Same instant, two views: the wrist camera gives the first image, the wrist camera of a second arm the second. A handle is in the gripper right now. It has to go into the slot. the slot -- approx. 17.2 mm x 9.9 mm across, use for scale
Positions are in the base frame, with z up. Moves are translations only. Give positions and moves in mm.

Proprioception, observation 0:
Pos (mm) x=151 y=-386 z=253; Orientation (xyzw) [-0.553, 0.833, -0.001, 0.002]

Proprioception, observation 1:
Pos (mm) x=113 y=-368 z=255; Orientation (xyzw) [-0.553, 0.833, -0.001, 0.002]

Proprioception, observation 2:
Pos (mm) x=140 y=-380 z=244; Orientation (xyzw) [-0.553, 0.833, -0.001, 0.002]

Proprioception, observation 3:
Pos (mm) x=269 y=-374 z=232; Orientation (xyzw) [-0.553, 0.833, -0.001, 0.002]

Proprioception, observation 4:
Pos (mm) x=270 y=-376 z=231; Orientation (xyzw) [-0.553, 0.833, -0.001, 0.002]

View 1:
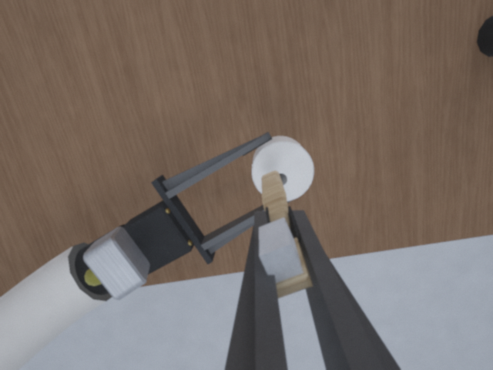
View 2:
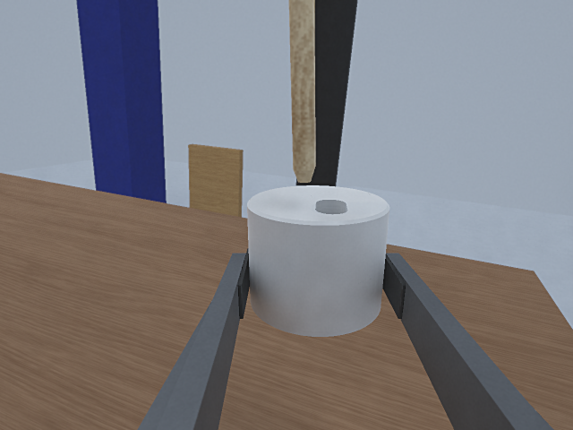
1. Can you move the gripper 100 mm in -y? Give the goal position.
x=270 y=-476 z=231
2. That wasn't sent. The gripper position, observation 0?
x=151 y=-386 z=253
